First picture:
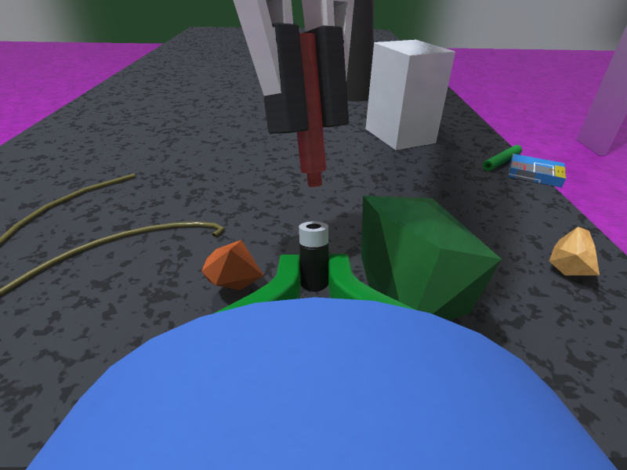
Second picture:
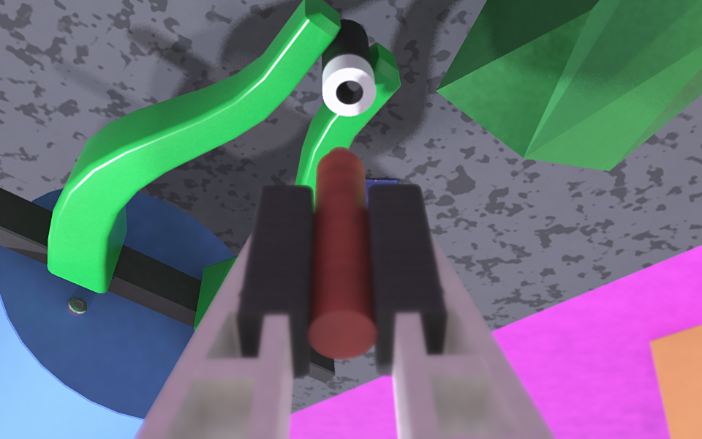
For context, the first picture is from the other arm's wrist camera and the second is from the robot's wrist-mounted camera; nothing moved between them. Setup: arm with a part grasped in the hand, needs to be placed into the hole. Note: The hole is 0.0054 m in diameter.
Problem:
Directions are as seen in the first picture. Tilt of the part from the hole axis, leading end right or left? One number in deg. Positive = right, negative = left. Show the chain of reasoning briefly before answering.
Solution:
Leading end at [315, 185]
30 mm back along its center line: [305, 88]
If it were straight, that would be at [313, 87]
The difference has a component of 8.3 px left
At about 3.32 px/mm, that's 8.3 / 3.32 = 2.5 mm
Its back end leans asin(2.5 / 30) = 5° that way, so its leading end points right
Answer: 5

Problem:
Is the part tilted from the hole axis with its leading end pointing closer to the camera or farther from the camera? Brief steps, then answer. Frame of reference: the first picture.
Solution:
If it were straight, the part would be seen about 76° from end-on
It's seen about 79° from end-on
Its back end leans 79 - 76 = 3° farther from the camera, so its leading end points closer to the camera
Answer: Closer

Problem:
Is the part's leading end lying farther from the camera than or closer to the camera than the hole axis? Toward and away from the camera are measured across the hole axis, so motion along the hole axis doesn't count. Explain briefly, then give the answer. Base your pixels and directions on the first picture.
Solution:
The first picture: leading end at [315, 185], hole at [313, 226]
The second picture: leading end at [340, 157], hole at [349, 92]
Let g be the gap along the axis, d the offset away from the first picture's camera, and s the offset to the right in the first picture
s ≈ 0.8 mm
In the first picture it looks 13.3 mm out along the axis: 0.94 g + 0.35 d = 13.3
In the second picture it looks 11.2 mm out along the axis: 0.48 g - 0.63 d + 0.6 s = 11.2
Solving: g = 16.0 mm, d = -4.9 mm
Answer: Closer

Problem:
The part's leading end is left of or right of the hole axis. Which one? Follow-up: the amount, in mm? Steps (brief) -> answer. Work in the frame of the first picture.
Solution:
Leading end at [315, 185], hole at [313, 226]
Gap along the axis ≈ 15.9 mm
Pushed straight in, it lands at [315, 231]
Its miss has a component of 2.2 px right
Scale that way ≈ 2.87 px/mm
Offset = 2.2 / 2.87 = 0.8 mm
Answer: Right, 0.8 mm
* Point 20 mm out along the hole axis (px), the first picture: [312, 170]
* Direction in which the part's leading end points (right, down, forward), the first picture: [0.10, 0.95, 0.31]
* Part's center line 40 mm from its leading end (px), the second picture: [342, 311]
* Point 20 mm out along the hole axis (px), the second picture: [354, 150]
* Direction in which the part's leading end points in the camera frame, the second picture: [-0.02, -0.57, 0.82]
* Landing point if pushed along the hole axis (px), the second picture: [337, 111]
